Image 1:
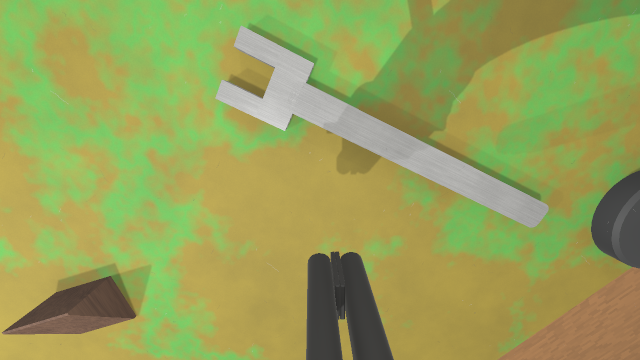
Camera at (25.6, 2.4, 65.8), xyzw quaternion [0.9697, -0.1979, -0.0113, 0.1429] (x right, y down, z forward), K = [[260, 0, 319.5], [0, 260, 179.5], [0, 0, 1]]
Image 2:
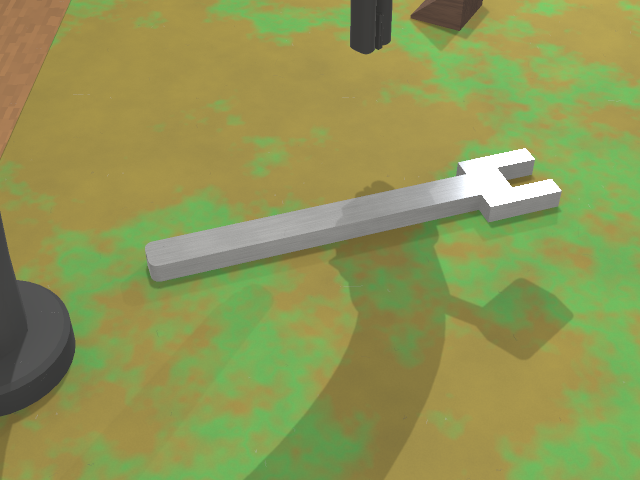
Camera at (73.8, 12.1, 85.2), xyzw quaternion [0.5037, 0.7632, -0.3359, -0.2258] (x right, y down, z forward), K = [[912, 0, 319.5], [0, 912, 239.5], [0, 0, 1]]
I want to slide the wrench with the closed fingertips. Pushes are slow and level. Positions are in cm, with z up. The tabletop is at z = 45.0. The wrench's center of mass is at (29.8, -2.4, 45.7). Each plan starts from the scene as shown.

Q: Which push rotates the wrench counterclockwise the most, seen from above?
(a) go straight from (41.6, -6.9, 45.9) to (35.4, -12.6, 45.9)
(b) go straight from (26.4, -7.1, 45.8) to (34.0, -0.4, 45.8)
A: (b)

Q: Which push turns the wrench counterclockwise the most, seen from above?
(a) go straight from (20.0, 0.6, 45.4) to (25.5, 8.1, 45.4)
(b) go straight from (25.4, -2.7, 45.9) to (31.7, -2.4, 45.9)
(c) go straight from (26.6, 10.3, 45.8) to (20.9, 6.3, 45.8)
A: (c)
